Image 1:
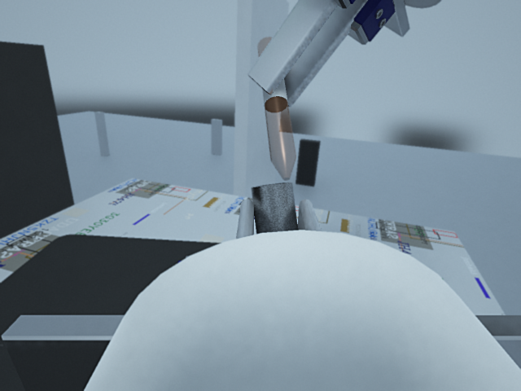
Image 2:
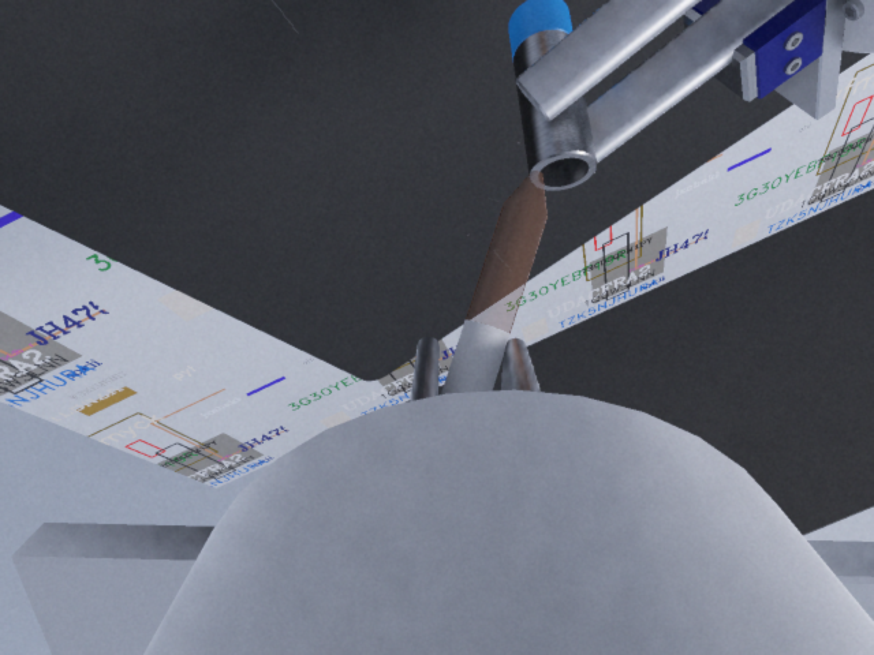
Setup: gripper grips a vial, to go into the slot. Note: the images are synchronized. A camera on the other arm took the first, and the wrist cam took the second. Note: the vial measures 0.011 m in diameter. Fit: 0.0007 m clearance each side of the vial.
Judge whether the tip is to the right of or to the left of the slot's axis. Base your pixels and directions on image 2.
left
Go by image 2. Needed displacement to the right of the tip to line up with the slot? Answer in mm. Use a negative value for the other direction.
6
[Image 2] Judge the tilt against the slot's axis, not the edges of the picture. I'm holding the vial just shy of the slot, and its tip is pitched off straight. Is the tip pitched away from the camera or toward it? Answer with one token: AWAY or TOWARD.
TOWARD
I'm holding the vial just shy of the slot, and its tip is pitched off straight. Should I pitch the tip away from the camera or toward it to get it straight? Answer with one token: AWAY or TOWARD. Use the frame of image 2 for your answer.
AWAY
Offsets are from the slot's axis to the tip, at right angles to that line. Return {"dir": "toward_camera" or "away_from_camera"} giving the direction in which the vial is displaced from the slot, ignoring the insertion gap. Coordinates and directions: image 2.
{"dir": "toward_camera"}
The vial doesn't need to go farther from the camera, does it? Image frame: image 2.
Yes, it does.
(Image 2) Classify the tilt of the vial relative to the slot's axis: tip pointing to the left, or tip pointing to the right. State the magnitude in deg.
25° right
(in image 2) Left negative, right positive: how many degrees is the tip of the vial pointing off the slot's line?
25°
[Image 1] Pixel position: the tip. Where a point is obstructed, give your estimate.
(286, 179)
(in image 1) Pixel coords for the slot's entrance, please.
(271, 184)
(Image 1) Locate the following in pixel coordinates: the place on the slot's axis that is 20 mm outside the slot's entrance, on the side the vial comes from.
(265, 134)
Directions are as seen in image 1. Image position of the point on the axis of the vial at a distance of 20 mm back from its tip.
(280, 139)
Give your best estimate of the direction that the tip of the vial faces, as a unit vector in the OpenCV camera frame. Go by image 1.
[0.08, 0.90, -0.43]
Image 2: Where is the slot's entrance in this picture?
(563, 173)
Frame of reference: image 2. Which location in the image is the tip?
(537, 173)
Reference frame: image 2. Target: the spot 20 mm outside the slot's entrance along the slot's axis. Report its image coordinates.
(575, 245)
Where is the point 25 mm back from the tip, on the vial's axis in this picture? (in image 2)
(506, 270)
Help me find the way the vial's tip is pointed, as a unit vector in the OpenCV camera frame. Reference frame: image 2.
[0.31, -0.95, 0.08]
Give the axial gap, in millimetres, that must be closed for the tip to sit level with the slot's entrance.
2 mm
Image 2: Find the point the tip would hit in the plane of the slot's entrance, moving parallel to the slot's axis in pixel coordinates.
(536, 167)
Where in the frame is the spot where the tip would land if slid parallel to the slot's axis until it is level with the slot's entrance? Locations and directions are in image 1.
(286, 183)
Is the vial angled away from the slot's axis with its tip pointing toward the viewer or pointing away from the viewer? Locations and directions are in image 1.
toward
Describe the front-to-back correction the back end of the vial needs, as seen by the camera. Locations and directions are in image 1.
Leaning toward the camera
